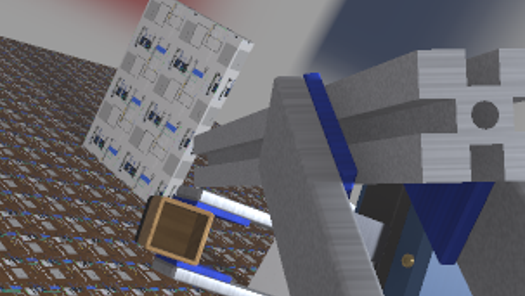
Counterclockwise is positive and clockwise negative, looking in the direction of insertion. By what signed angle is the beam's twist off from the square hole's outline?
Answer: +20°
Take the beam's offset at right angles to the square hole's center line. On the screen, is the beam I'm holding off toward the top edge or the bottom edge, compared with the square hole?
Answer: top
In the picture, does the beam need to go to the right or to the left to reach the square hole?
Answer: It needs to go to the left.
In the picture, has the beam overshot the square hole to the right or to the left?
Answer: It has overshot to the right.
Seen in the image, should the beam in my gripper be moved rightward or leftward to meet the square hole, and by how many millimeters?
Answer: Leftward, 7.7 mm
